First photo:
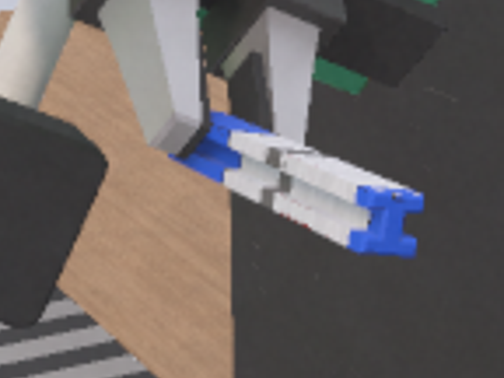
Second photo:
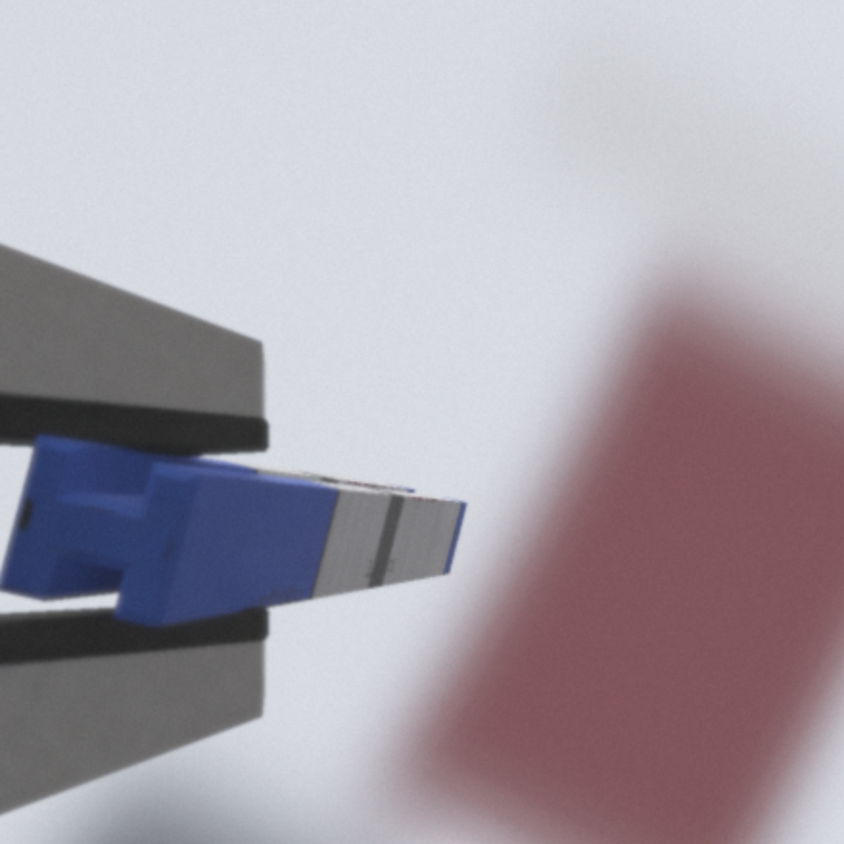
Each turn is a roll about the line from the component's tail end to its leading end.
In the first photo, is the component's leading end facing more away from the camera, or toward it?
toward

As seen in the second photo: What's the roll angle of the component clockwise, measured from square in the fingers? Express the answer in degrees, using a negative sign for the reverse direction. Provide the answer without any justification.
14

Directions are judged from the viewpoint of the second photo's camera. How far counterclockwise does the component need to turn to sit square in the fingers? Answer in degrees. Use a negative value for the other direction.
14

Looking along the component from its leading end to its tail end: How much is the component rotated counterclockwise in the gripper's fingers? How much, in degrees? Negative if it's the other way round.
14
